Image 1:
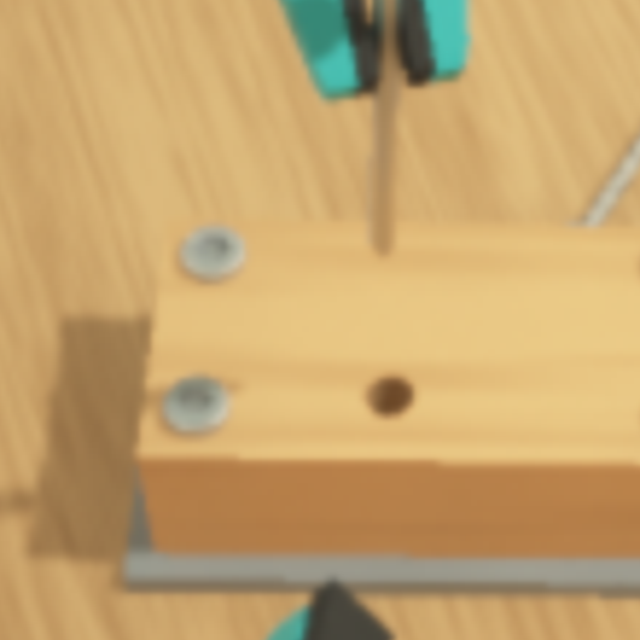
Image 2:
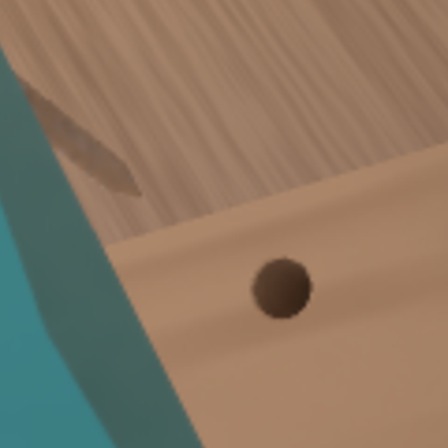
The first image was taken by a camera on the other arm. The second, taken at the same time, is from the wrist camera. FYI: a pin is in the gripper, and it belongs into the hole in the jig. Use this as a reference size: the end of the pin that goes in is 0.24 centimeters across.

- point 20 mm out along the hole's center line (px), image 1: (384, 283)
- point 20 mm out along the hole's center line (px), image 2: (174, 226)
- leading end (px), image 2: (139, 195)
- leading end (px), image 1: (383, 258)
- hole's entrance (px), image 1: (388, 395)

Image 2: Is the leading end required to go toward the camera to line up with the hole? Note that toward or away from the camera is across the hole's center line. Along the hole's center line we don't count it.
yes
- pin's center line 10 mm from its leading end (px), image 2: (69, 138)

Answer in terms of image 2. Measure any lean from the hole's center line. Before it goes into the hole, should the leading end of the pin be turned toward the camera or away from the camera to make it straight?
away

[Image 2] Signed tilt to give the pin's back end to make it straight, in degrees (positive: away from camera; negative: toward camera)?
-8°
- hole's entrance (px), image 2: (281, 287)

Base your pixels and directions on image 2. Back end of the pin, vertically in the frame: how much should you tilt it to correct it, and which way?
6°, down
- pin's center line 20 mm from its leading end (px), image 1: (384, 158)
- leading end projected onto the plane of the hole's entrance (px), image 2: (278, 276)
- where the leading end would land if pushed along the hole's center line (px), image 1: (388, 403)

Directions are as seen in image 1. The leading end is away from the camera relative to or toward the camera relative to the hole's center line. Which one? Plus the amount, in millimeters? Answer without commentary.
1.0 mm toward
